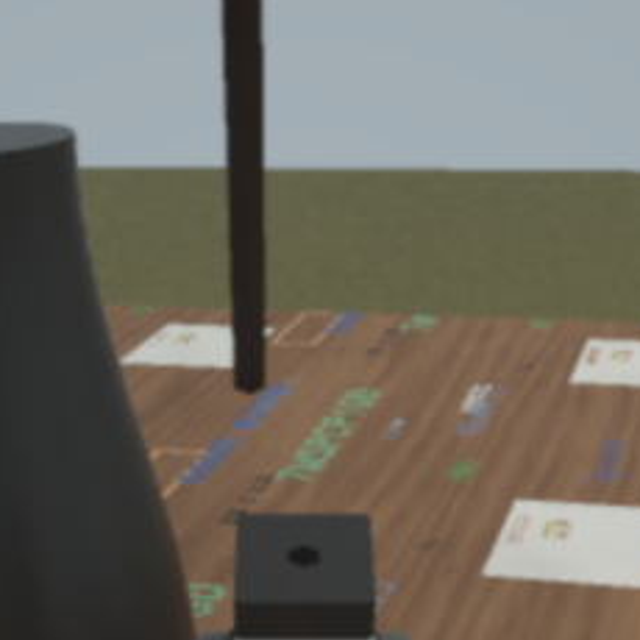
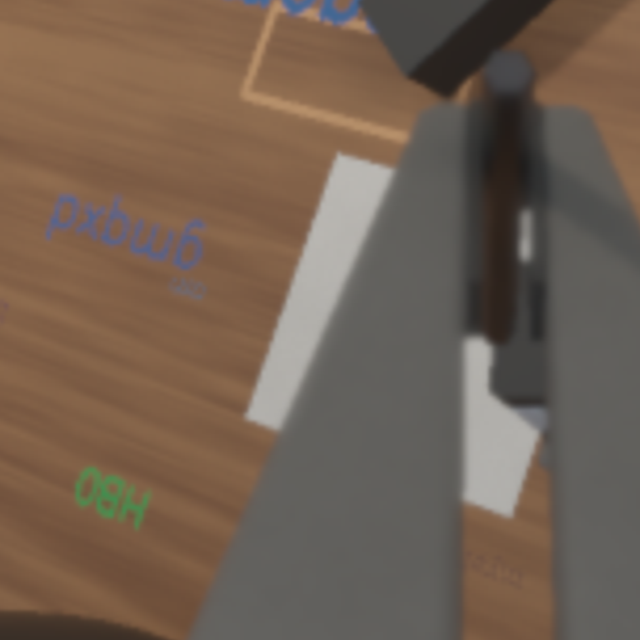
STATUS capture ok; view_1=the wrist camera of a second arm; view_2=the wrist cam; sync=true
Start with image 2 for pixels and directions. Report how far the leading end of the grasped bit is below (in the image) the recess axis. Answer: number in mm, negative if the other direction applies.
5.5
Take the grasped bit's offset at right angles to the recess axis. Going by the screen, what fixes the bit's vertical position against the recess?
Bring it higher
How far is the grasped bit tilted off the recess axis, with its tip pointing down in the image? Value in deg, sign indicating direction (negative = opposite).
-2
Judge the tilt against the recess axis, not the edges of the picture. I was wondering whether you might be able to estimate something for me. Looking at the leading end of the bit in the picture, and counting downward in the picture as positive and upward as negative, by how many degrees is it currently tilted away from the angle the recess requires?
-2°
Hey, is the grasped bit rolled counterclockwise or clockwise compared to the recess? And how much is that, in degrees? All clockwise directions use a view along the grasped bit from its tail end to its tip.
Unclear from this view: probably between 1° clockwise and 29° counterclockwise. I'd look again from closer, or from another side.
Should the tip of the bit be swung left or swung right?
It should be swung right.
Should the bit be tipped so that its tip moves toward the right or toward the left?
Its tip should move toward the right.
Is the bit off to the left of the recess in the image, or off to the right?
It's off to the left.
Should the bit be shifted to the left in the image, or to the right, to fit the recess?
It should be shifted to the right.
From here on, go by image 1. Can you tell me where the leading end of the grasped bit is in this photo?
x=249, y=382
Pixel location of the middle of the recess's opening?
x=304, y=556
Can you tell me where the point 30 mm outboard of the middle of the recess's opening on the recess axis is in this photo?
x=307, y=305
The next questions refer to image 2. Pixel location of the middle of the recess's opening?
x=563, y=329
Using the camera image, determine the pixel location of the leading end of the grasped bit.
x=497, y=330
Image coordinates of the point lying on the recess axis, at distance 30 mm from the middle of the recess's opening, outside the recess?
x=479, y=248
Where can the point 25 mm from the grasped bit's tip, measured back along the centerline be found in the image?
x=500, y=263
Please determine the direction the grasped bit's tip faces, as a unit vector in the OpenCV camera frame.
[0.00, 0.34, 0.94]
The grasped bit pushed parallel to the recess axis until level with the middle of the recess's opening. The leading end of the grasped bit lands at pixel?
x=555, y=382
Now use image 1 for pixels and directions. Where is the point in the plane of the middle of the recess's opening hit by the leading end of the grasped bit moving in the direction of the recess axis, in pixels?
x=251, y=554
